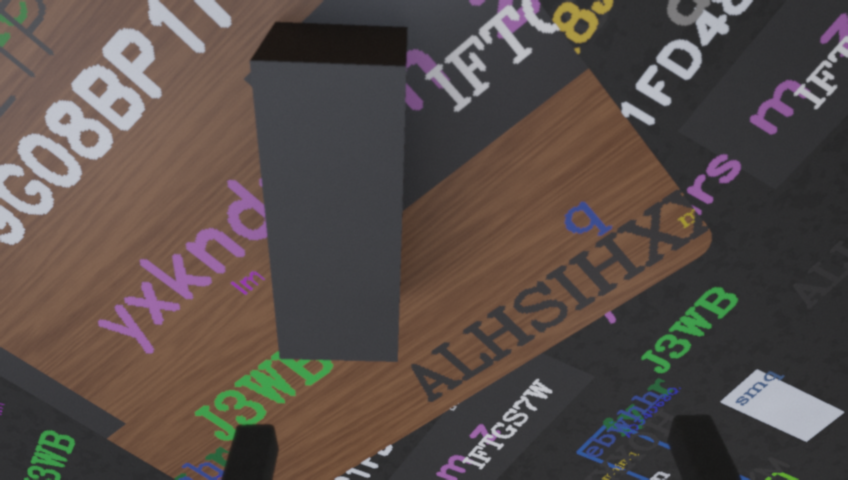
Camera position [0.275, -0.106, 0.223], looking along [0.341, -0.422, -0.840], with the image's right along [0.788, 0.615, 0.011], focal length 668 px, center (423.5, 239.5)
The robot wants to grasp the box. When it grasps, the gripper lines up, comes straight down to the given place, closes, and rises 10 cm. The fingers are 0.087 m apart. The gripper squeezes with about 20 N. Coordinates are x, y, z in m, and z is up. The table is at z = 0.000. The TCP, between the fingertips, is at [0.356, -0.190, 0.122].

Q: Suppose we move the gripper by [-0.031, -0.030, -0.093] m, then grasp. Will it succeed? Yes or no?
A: Yes

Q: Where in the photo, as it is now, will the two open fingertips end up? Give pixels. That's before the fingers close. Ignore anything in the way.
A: [201, 232] and [455, 227]

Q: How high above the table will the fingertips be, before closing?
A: 0.029 m
